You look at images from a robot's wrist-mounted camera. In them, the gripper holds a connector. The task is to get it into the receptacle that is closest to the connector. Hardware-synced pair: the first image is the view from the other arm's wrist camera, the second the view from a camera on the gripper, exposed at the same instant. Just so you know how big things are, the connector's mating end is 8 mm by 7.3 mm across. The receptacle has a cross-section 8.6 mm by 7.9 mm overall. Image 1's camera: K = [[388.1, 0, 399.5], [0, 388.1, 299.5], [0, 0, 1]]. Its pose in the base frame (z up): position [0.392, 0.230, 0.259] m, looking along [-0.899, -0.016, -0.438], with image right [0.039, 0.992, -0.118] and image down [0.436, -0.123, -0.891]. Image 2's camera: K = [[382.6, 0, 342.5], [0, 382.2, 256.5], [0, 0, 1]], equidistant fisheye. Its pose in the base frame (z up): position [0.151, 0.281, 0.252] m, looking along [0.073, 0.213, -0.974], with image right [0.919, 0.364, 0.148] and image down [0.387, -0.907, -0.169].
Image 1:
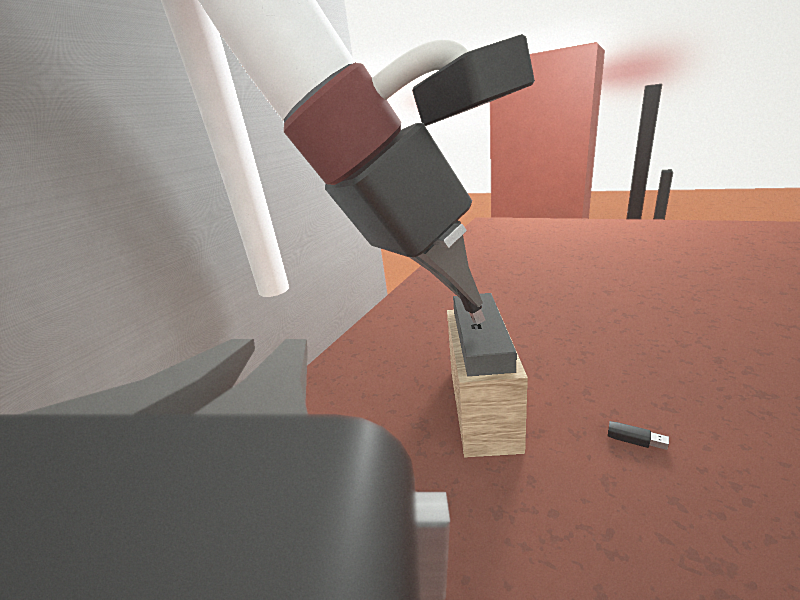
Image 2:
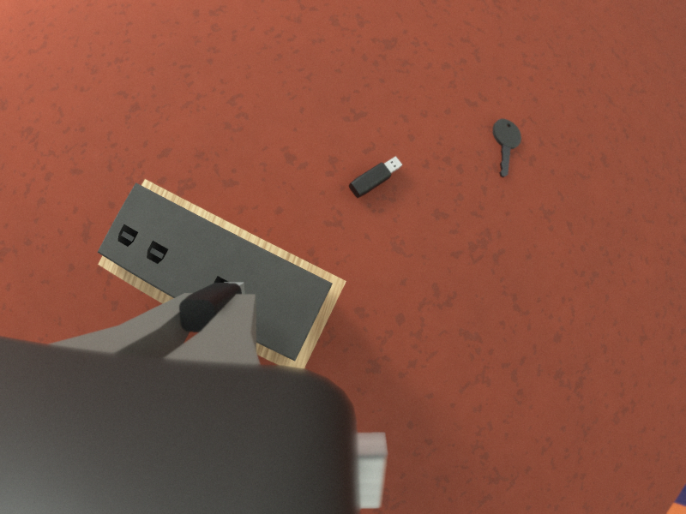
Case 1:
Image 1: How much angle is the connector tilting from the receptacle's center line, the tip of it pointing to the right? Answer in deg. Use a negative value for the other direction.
17.1
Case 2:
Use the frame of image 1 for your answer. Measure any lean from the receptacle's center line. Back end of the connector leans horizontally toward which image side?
Left
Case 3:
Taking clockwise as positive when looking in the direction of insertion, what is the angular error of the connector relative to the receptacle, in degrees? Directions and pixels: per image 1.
-26.6°
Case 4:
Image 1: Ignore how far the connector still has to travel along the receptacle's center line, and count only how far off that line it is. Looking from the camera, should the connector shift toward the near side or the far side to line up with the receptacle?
Far side
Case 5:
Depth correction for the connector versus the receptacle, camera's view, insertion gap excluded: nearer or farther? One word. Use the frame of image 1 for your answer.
farther
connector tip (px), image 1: [478, 321]
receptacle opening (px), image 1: [476, 326]
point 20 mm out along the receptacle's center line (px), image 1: [475, 304]
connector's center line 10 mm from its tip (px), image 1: [474, 311]
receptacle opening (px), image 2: [222, 288]
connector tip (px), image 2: [234, 291]
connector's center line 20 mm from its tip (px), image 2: [218, 301]
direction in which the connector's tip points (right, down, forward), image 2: [0.00, -0.09, 1.00]
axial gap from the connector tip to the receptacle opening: 8 mm
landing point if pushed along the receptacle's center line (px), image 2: [237, 293]
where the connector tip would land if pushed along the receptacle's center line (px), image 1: [479, 330]
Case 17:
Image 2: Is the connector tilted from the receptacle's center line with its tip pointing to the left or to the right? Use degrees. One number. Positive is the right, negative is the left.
8.2
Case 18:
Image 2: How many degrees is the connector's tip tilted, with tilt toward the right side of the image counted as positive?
8.2°
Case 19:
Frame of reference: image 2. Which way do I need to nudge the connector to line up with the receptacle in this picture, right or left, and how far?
Left, 7 mm
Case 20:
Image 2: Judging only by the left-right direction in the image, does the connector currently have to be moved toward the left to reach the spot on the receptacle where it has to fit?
Yes
